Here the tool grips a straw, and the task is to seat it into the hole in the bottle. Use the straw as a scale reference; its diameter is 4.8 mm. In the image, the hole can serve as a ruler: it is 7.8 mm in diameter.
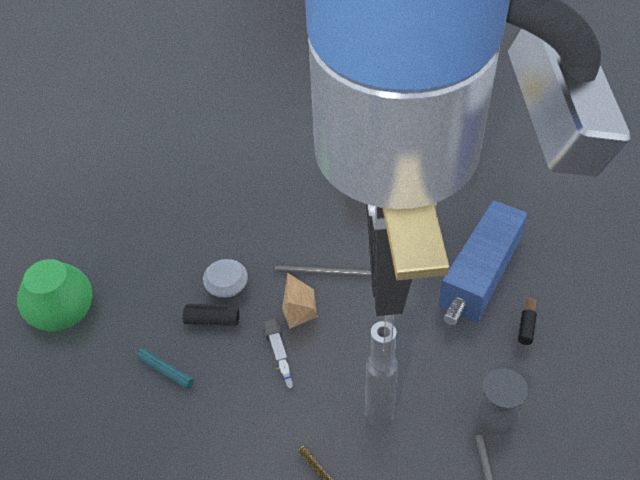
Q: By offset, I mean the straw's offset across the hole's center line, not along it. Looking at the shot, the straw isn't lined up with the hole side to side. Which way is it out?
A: Right
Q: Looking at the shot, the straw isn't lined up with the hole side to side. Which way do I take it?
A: Left
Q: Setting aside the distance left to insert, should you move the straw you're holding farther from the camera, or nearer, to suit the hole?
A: Farther
